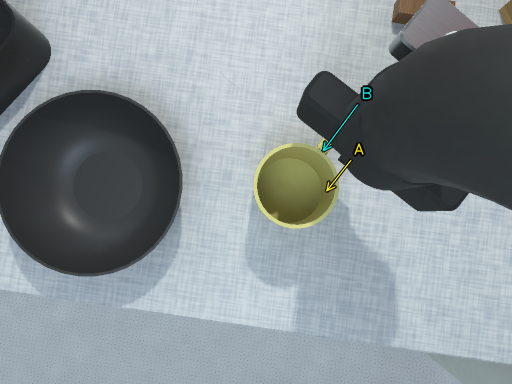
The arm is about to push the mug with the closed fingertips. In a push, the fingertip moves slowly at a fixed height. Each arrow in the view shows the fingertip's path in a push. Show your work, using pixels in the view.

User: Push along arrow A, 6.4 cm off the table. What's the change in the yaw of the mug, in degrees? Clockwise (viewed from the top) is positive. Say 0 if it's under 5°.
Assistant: Center of mass: [295, 184]
Path: [351, 160] to [326, 190]
Looking along the push, its line passes 2.8 cm left of the center of mass.
Pushing on the left turns it clockwise.
Answer: 18
